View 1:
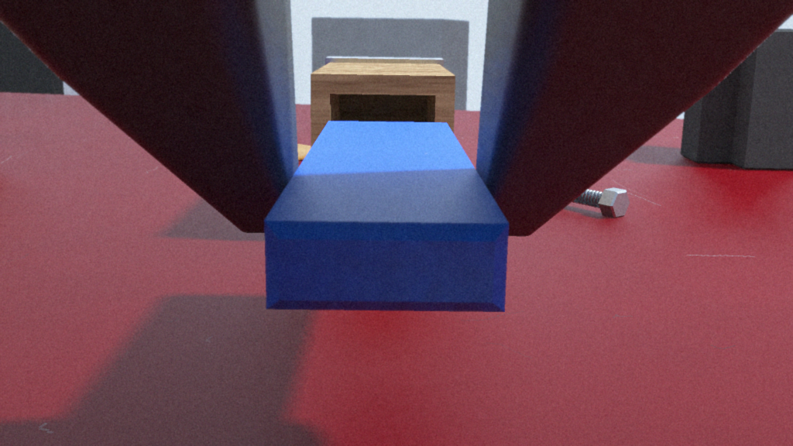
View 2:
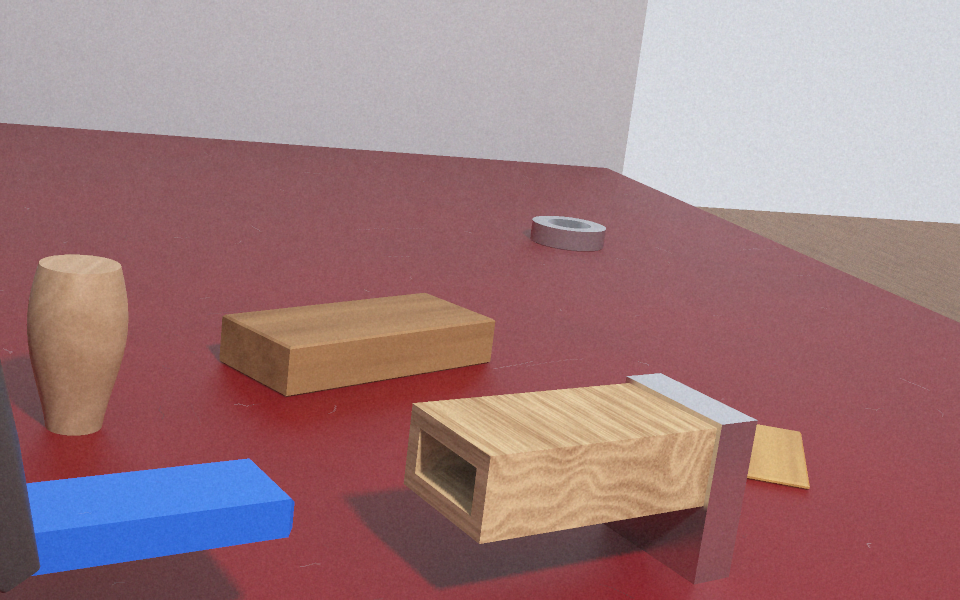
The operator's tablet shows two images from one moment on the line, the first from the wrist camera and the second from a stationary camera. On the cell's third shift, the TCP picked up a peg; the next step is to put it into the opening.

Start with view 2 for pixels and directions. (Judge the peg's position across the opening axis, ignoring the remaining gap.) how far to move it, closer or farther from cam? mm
farther, 0.9 mm
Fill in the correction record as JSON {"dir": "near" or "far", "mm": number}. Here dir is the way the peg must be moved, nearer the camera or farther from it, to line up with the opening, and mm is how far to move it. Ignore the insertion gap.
{"dir": "far", "mm": 0.9}
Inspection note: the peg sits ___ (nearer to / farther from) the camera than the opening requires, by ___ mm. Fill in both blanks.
Nearer to, 0.9 mm
